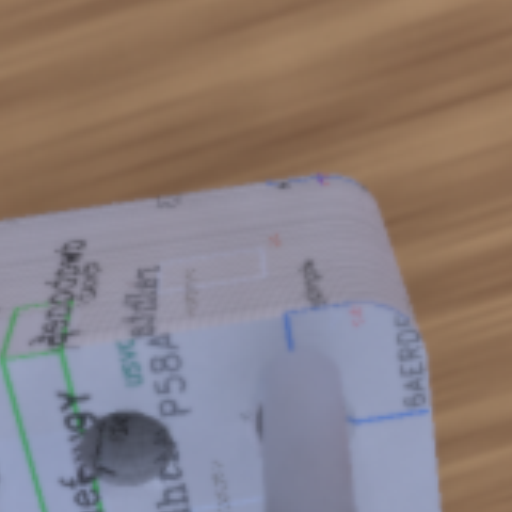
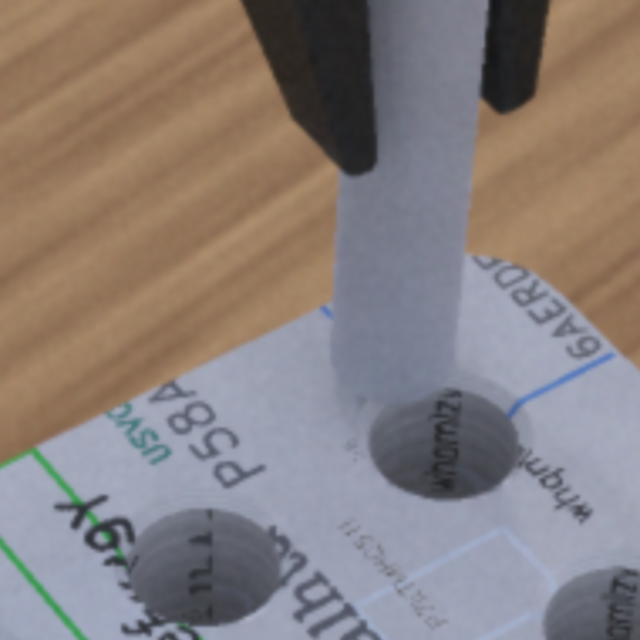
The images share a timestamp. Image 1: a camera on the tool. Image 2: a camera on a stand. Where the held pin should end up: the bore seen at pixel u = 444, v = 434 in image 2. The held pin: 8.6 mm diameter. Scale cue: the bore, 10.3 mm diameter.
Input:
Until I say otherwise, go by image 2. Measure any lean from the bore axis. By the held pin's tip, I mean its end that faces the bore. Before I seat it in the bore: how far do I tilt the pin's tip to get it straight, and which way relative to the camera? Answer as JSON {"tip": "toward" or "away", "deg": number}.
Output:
{"tip": "toward", "deg": 6}

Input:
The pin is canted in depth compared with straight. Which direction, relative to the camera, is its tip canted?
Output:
Away from the camera

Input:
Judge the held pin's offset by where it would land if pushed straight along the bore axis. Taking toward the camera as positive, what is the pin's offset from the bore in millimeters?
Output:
-6 mm

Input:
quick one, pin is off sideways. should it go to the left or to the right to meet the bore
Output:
to the right

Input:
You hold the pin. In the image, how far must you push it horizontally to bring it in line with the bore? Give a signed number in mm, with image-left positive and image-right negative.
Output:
-4 mm
